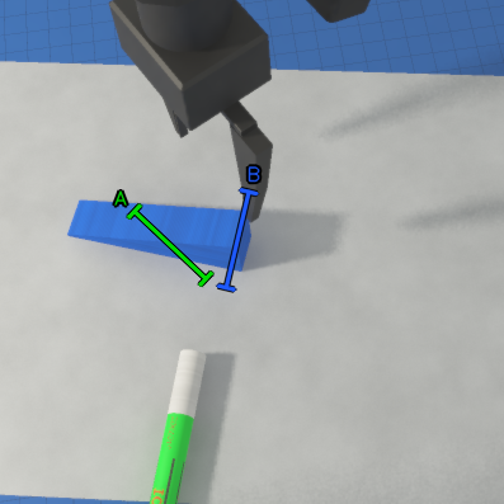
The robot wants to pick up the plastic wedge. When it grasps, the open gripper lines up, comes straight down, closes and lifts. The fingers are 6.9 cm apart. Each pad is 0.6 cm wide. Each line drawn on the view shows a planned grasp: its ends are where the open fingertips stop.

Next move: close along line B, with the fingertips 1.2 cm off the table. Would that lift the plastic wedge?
Yes.
